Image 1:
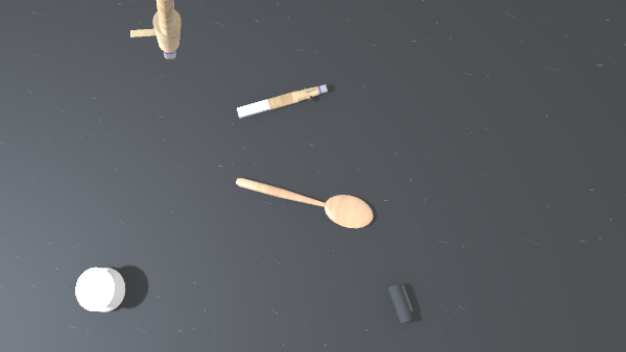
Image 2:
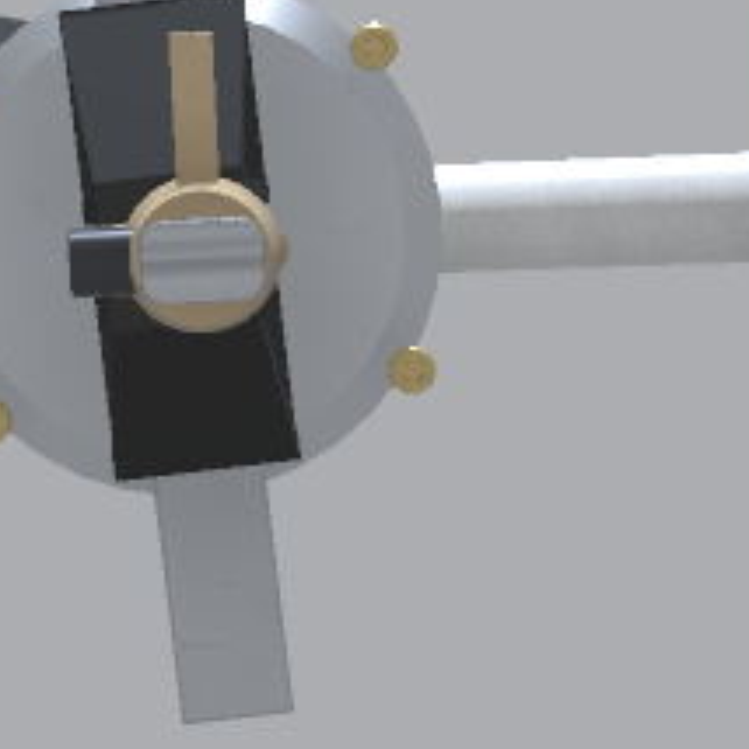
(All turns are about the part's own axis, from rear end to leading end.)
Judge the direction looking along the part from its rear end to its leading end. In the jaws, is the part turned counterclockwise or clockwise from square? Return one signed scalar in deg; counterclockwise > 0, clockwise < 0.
4
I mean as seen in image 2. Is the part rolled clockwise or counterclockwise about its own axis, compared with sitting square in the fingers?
Clockwise
